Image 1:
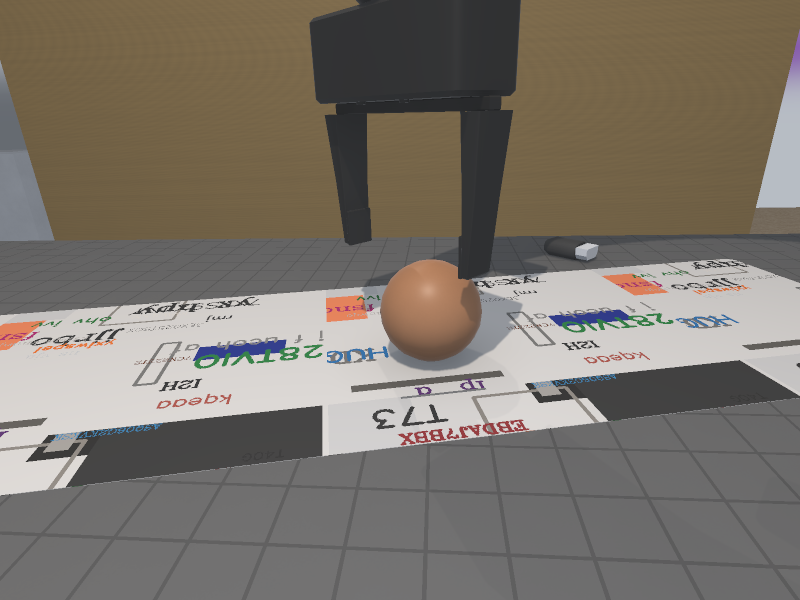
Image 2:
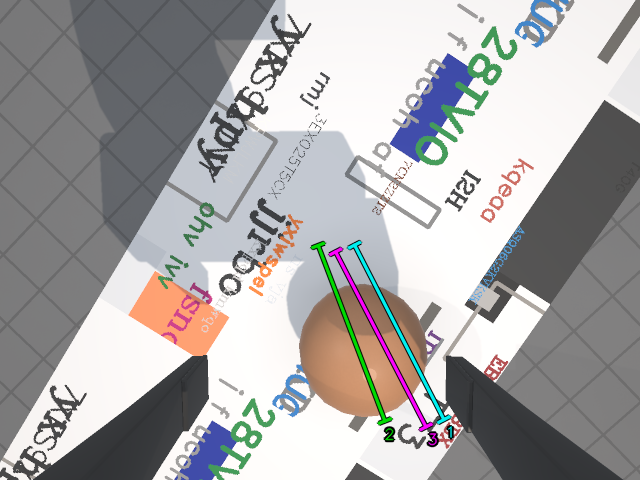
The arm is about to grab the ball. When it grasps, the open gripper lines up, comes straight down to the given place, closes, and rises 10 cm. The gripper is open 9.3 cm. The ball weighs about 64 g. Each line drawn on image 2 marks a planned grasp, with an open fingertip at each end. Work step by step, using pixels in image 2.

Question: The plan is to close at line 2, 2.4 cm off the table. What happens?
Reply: Open fingertips: (318, 245) and (384, 421)
Way in: clear.
The fingers overlap it by 3.5 cm from their tips.
Width at the pads: 5.8 cm
Once gripped, the pads press on it head-on.
Weight: about 64 g
Center of mass: (362, 347), 0.3 cm horizontally from the middle of where it's gripped
The pads can hold that.
Answer: It's held firmly, and lifts cleanly.
